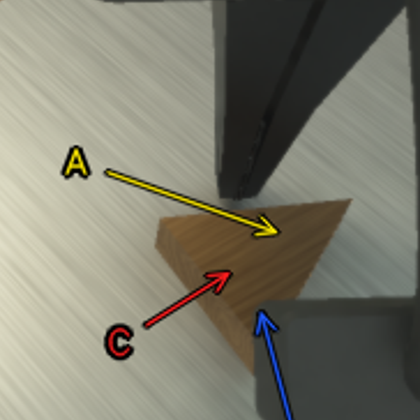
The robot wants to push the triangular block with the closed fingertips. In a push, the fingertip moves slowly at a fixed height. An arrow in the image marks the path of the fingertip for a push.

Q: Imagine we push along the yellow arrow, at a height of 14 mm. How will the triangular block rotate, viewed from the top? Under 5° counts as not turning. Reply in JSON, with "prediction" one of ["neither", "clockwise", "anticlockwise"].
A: {"prediction": "clockwise"}
